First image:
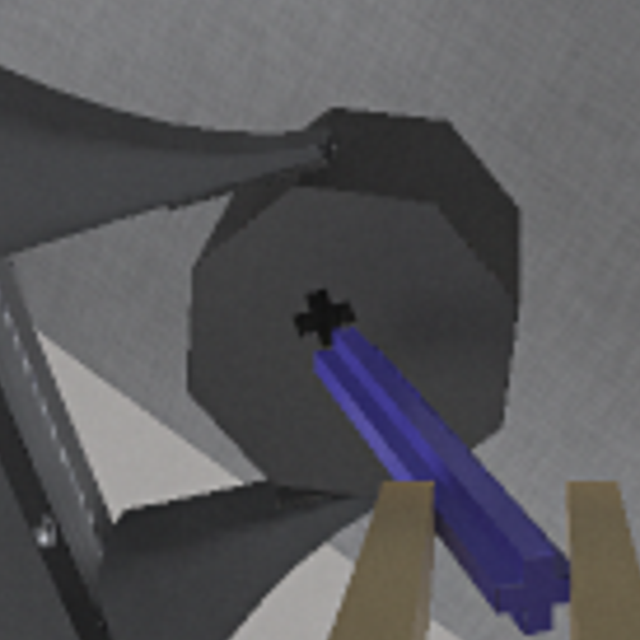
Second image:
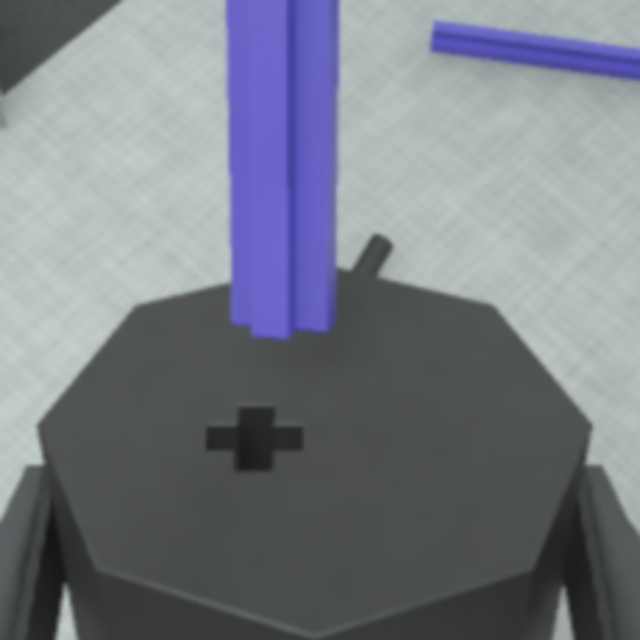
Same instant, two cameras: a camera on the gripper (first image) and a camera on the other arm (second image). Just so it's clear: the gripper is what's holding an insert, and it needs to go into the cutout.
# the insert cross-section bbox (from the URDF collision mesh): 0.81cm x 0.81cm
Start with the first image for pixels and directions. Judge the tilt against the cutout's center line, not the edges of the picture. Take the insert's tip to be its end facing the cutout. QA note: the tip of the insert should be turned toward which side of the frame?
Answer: Right
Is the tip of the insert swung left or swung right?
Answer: It's swung left.
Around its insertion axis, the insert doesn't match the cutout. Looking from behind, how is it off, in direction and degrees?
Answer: Clockwise by 15°
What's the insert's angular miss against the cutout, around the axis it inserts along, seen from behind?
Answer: 15 degrees clockwise
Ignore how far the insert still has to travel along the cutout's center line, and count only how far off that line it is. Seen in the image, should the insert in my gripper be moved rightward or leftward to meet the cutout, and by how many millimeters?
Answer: Leftward, 4.1 mm
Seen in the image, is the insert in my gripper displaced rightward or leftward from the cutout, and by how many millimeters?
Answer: Rightward, 4.1 mm
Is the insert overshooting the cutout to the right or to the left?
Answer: right
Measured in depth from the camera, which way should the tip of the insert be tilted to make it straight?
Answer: Toward the camera
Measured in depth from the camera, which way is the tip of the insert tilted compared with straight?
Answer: Away from the camera
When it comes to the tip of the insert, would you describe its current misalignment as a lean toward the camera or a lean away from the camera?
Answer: Away
